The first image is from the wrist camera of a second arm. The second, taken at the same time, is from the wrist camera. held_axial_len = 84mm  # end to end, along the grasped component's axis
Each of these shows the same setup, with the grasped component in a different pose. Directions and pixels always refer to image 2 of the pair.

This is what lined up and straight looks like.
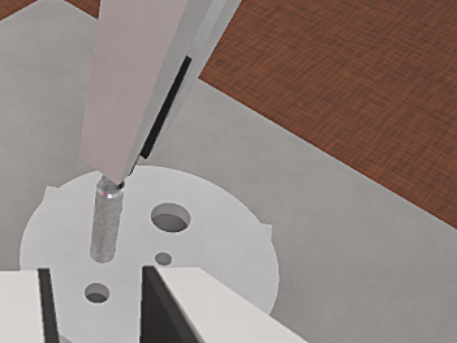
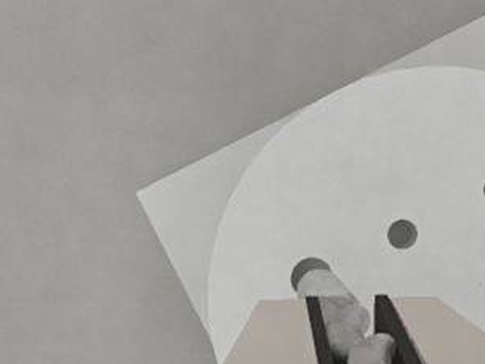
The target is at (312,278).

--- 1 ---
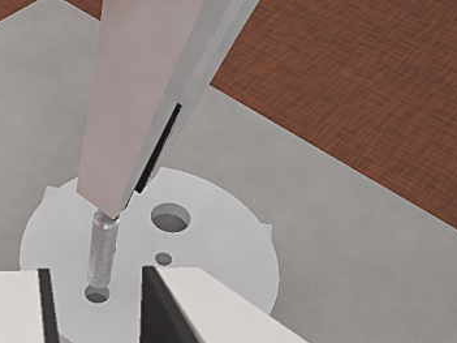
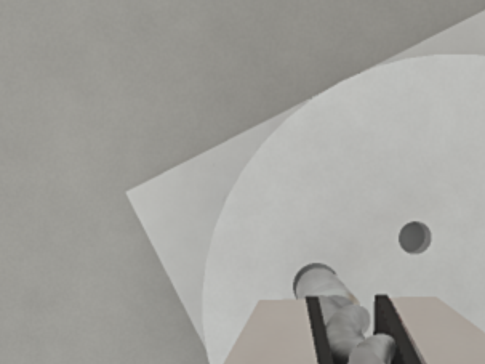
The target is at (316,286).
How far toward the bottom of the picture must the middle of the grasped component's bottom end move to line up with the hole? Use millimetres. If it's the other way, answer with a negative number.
0.2
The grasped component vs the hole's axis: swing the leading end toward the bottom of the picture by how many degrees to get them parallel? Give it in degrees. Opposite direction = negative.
0
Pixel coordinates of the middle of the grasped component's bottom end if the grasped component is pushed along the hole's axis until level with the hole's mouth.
(315,285)

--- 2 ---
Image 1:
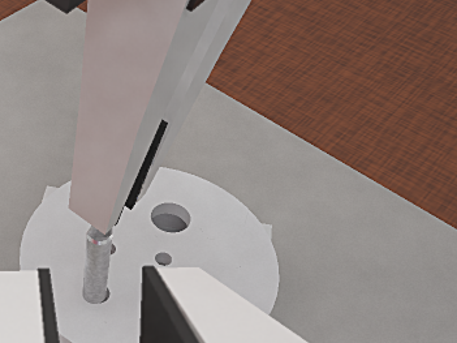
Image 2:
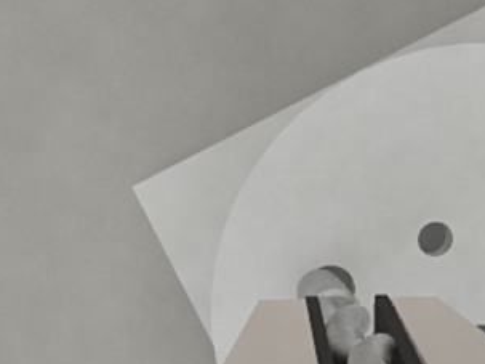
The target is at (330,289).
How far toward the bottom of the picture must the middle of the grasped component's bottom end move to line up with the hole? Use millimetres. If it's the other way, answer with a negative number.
-0.2
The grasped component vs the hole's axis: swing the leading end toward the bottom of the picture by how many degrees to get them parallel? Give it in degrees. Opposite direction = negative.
-2
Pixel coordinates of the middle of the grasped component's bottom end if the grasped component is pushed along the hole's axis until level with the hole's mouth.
(319,290)

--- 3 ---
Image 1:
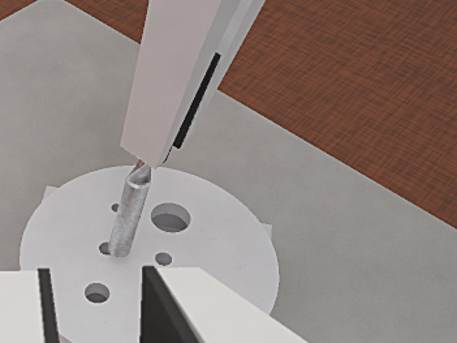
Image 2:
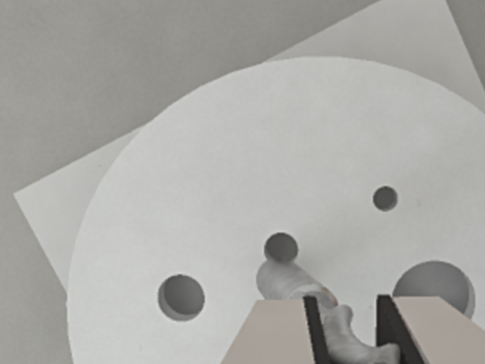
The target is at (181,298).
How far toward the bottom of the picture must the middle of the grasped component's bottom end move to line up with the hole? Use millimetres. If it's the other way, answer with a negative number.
5.1
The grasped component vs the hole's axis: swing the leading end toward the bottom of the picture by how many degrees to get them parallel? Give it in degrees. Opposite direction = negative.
0
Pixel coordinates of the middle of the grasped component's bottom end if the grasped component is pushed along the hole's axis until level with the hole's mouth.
(278,276)
